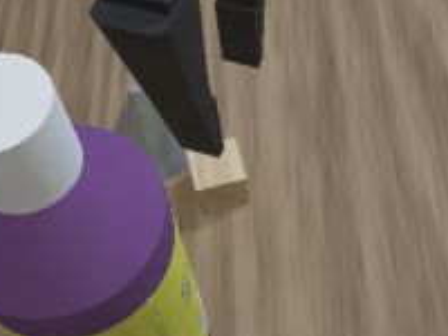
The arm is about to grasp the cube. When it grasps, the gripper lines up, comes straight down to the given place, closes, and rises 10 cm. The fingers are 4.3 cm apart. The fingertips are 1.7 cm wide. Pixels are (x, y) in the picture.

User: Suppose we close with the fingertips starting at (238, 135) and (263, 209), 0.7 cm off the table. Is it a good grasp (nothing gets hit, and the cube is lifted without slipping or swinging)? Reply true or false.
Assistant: true
